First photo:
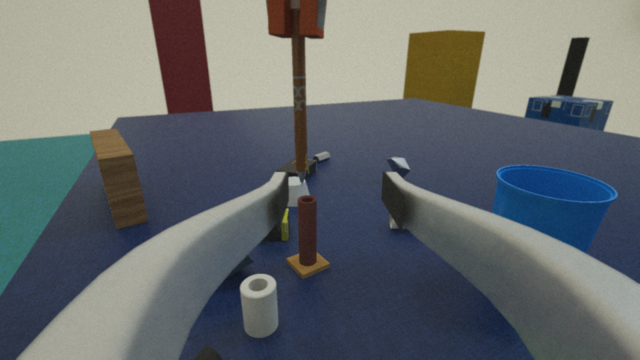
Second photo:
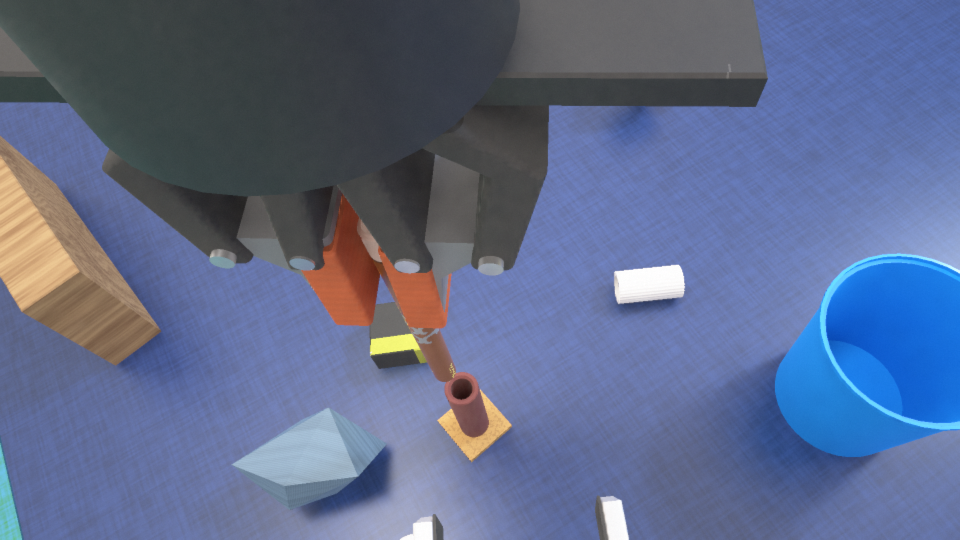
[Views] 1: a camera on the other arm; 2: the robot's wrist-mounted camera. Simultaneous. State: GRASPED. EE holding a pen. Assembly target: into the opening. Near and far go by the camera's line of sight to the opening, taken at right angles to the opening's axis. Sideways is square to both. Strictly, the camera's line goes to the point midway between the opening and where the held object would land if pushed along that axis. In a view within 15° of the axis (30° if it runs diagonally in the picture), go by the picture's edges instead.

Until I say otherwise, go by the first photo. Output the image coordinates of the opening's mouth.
(307, 198)
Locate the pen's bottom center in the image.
(302, 185)
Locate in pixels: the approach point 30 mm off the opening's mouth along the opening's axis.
(306, 156)
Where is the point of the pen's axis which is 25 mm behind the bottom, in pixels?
(301, 149)
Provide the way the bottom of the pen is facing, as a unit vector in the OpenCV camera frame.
[0.00, 0.92, 0.40]
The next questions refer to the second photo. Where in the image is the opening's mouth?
(461, 388)
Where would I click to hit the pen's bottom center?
(449, 380)
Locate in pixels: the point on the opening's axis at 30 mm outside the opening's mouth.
(451, 360)
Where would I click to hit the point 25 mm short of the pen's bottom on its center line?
(438, 358)
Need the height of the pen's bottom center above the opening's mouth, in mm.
9.7
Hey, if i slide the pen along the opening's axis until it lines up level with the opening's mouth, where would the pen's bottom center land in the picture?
(452, 388)
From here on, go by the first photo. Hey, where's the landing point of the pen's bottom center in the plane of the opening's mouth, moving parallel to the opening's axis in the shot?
(302, 198)
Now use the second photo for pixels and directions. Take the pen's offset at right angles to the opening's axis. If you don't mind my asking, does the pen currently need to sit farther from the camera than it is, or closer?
closer
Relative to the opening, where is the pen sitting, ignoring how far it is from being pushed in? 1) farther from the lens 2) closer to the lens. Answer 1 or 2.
1
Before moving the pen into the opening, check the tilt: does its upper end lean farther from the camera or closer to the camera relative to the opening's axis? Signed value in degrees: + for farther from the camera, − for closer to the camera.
-2
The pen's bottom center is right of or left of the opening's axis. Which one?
Left
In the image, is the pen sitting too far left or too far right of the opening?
Left
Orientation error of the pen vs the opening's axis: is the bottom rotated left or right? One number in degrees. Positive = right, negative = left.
1
